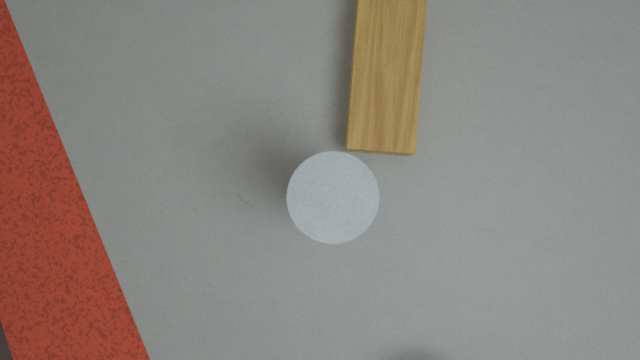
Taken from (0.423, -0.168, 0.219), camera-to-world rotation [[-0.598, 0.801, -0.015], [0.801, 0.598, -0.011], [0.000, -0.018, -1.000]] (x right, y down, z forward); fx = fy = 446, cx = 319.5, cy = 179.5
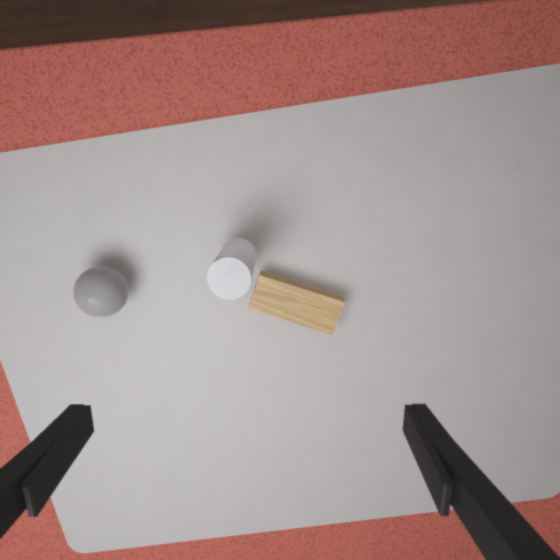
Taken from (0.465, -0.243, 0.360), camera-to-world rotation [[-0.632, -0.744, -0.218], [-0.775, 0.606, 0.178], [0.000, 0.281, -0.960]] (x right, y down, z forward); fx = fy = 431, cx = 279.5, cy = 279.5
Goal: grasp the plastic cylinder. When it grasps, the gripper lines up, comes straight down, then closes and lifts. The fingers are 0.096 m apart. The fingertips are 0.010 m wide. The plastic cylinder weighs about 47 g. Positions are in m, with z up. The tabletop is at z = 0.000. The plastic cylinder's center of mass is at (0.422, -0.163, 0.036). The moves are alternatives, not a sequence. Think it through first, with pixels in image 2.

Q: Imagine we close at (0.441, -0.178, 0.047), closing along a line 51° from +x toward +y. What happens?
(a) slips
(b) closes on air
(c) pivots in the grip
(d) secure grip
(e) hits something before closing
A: Open fingertips: (166, 237) and (297, 237)
Their height above the table: 0.047 m
Way in: clear.
Between the pads: nothing. They close 0.004 m to the side of it.
Answer: b

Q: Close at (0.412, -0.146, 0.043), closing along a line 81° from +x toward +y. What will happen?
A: Open fingertips: (174, 321) and (279, 261)
Their height above the table: 0.043 m
Way in: clear.
The fingers overlap it by 0.029 m from their tips.
They only catch its edge, so the first finger pushes it aside.
Answer: A finger catches its edge, and pushes it aside.

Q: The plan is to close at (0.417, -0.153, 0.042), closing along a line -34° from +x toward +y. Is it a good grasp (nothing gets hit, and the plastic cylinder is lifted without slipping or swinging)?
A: Open fingertips: (221, 218) and (235, 337)
Their height above the table: 0.042 m
Way in: clear.
The fingers overlap it by 0.030 m from their tips.
Width at the pads: 0.030 m
Once gripped, the pads press on it head-on.
Weight: about 47 g
Center of mass: (234, 266), 0.005 m horizontally from the middle of where it's gripped
The pads can hold that.
Answer: Yes.

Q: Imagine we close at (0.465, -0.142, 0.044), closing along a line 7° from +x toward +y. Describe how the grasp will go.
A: Open fingertips: (124, 197) and (223, 285)
Their height above the table: 0.044 m
Way in: a finger hits the plastic cylinder at (219, 296).
Answer: A finger hits the plastic cylinder on the way in.
